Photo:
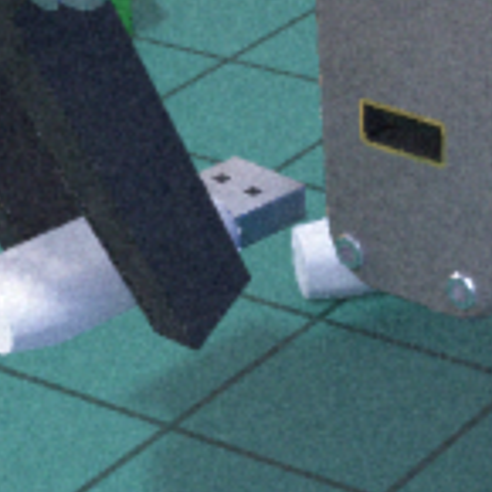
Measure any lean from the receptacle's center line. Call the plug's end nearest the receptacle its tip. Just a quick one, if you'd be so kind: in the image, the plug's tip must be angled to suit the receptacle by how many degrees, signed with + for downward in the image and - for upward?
-3.1°
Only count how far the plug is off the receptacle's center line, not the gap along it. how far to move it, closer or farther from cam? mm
closer, 7.4 mm
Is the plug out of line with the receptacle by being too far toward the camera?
No
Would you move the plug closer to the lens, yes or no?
Yes
